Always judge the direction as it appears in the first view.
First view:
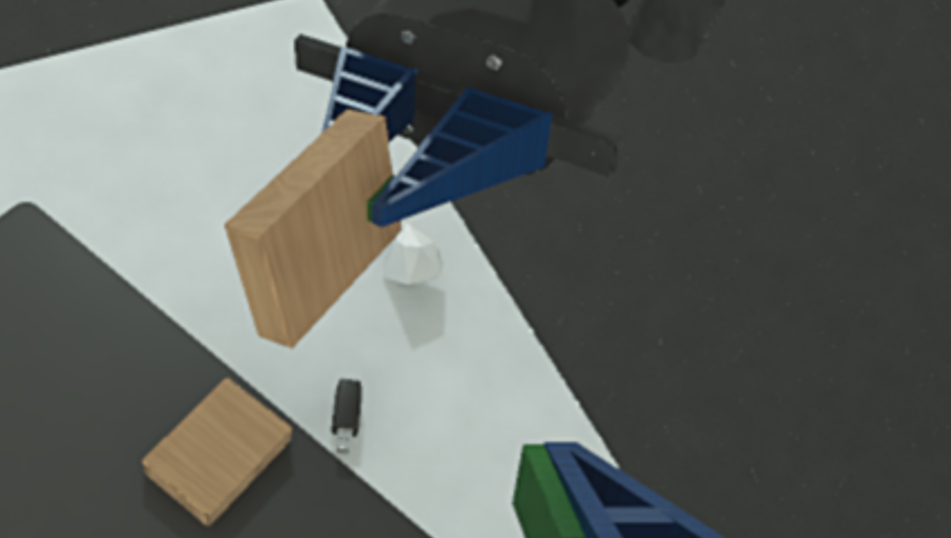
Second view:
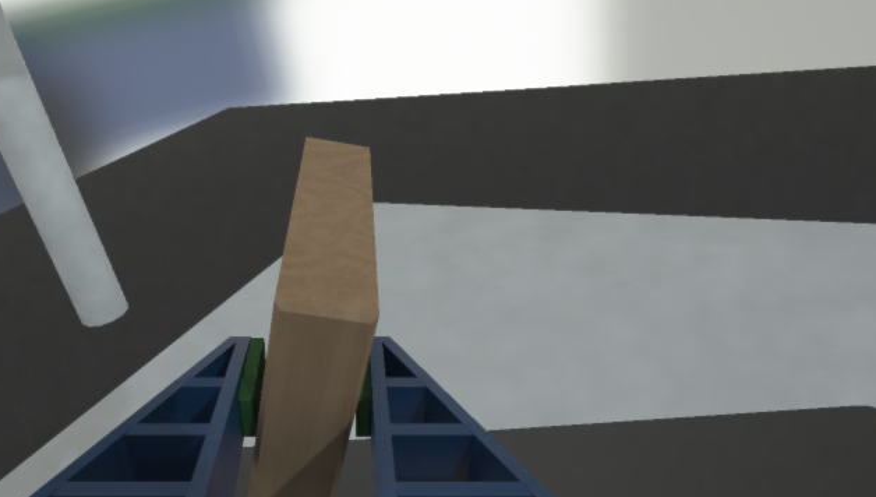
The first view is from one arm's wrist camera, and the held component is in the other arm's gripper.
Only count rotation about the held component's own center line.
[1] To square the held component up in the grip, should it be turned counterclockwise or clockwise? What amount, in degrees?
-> Clockwise, 10°
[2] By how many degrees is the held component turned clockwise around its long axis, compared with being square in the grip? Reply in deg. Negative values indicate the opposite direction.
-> -10
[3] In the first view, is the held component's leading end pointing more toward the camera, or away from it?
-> Toward
